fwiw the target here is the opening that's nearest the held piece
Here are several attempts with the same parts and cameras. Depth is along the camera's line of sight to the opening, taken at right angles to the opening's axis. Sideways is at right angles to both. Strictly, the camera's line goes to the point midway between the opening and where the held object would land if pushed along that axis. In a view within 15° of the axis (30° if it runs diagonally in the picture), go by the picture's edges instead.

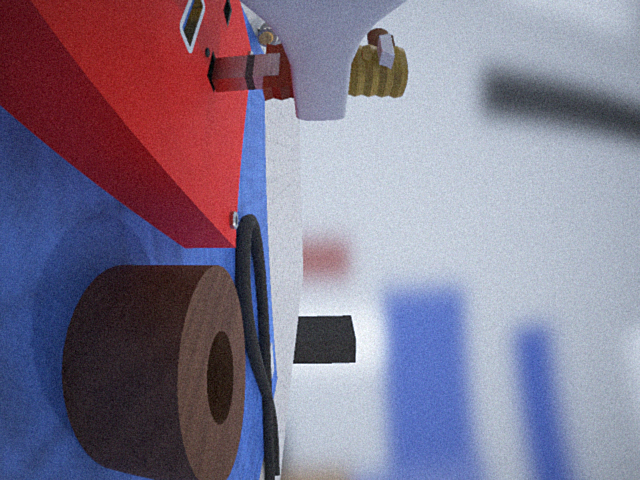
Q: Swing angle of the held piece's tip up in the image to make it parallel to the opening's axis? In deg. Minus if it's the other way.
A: 0

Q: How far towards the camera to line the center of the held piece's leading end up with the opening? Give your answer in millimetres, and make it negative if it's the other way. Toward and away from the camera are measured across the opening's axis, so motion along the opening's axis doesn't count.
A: 0.9

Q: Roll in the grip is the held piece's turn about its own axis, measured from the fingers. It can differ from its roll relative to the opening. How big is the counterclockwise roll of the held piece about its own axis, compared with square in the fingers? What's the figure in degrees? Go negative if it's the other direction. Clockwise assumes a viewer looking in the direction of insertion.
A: 0

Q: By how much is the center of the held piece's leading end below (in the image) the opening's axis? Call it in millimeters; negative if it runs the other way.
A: 0.9

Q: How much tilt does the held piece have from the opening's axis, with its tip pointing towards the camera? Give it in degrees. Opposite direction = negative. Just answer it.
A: 0

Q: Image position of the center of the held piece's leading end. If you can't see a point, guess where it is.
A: (215, 75)

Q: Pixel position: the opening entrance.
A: (213, 71)

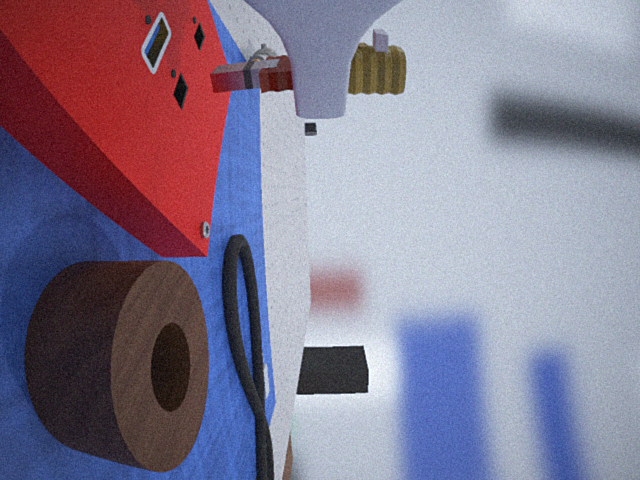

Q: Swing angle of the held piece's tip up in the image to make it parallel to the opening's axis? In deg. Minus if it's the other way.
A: 0

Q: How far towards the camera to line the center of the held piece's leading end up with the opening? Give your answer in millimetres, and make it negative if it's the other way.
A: -3.9

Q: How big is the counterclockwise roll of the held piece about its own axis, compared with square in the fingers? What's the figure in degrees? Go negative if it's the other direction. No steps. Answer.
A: -31

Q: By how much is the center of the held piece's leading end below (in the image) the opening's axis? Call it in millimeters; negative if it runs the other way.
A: -1.6

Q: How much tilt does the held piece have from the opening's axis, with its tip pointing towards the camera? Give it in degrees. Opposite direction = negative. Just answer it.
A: 0

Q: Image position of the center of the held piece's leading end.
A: (215, 79)

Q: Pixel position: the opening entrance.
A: (181, 91)

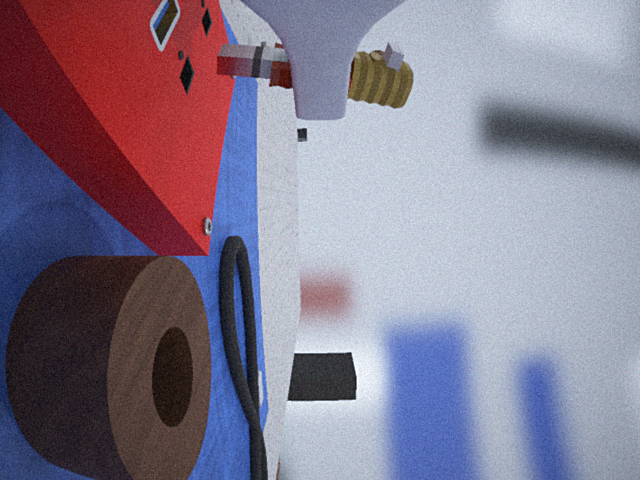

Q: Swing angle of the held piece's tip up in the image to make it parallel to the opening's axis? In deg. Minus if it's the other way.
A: -10

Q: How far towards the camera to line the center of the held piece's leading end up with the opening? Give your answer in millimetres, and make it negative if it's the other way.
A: -2.5

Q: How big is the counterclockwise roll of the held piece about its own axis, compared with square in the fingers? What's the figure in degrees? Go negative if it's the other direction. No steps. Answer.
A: -21

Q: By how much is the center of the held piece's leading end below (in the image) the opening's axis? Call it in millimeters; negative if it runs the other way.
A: -2.6

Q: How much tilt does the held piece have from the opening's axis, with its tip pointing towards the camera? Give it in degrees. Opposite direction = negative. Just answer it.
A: 7

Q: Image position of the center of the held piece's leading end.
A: (219, 58)

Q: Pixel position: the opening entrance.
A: (187, 75)

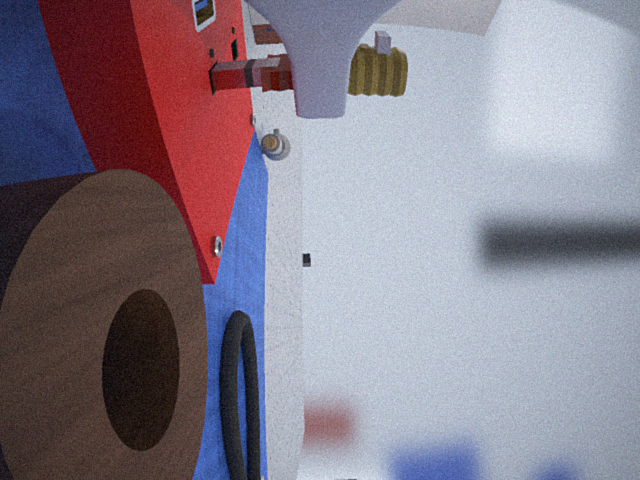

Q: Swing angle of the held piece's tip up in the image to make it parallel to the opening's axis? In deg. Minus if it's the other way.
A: 0

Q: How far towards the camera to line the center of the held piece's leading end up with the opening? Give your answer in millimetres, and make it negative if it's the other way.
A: 0.0

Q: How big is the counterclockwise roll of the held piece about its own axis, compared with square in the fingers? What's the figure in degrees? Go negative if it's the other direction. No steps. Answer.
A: -30

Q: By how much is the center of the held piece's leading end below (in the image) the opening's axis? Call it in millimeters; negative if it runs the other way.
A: -0.4

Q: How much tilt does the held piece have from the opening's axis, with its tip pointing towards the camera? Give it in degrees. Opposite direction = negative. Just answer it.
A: 0

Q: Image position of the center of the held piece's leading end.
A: (215, 76)

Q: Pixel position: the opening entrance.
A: (214, 77)

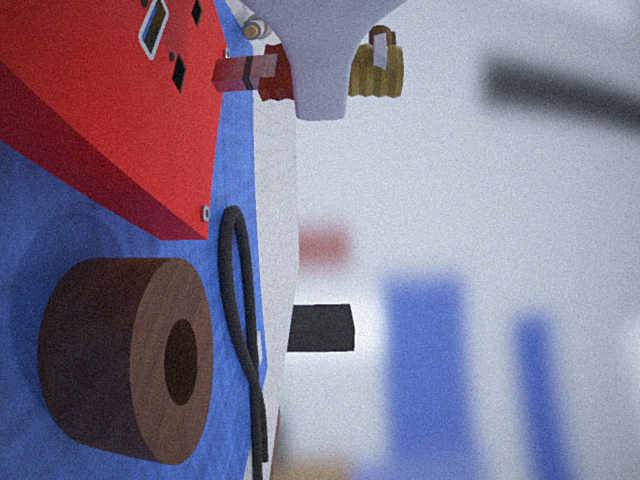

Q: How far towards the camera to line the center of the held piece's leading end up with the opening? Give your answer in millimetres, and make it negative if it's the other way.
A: 1.6

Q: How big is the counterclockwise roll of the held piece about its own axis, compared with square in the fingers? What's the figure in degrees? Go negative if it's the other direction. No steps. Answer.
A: 4

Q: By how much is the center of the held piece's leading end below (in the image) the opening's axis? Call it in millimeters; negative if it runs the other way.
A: 1.6

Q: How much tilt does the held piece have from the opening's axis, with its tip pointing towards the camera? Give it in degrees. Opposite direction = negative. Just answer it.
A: -7

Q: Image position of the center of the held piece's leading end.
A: (216, 76)

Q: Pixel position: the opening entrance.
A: (179, 73)
